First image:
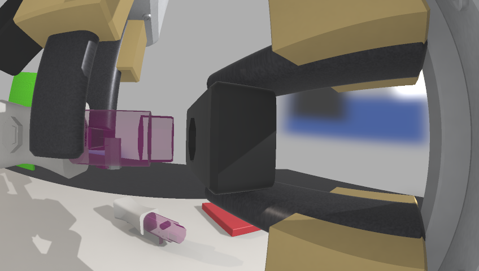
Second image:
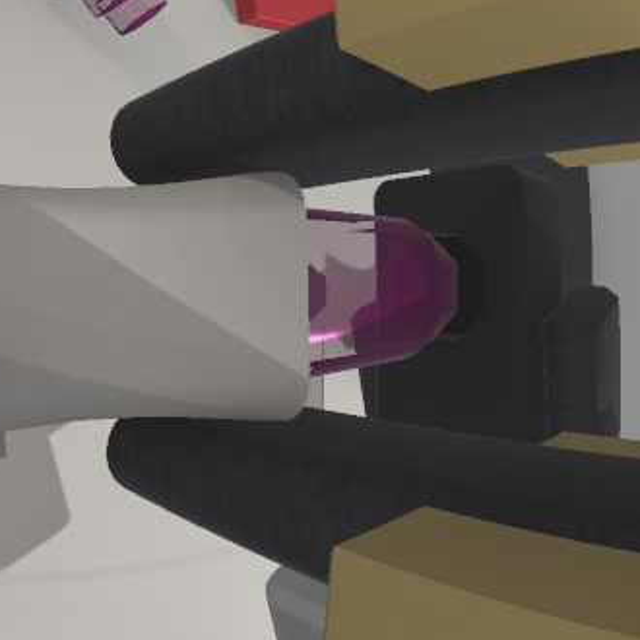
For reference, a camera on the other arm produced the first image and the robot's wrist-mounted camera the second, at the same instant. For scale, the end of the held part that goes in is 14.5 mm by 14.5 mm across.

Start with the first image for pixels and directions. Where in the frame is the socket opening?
[191, 139]
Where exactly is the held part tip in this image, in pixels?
[172, 139]
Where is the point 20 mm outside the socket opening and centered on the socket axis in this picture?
[133, 138]
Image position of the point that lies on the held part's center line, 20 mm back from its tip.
[114, 137]
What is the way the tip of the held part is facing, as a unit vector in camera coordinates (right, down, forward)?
[0.91, 0.02, 0.42]
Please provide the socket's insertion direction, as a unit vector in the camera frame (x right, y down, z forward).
[0.91, 0.02, 0.42]
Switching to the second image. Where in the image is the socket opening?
[438, 286]
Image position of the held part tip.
[413, 287]
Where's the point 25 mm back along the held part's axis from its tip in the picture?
[284, 292]
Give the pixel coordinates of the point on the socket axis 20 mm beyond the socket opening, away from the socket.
[353, 290]
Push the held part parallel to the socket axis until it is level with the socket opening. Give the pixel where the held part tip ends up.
[437, 286]
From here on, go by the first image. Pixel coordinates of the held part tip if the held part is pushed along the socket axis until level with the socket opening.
[191, 139]
